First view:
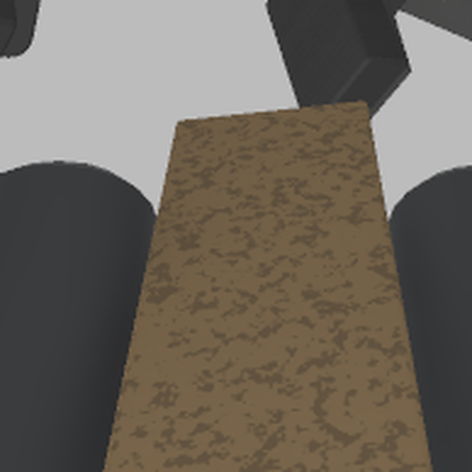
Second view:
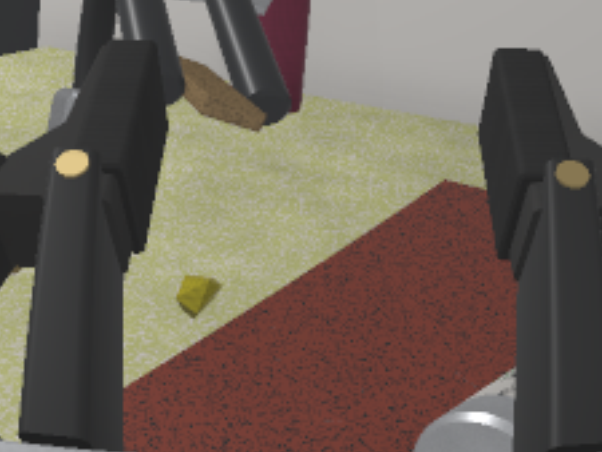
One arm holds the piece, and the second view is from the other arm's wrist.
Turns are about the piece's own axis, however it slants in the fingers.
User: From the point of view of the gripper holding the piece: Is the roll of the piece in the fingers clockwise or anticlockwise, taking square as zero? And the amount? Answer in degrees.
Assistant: Anticlockwise, 7°
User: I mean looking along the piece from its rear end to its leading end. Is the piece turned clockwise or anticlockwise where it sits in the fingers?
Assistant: Anticlockwise
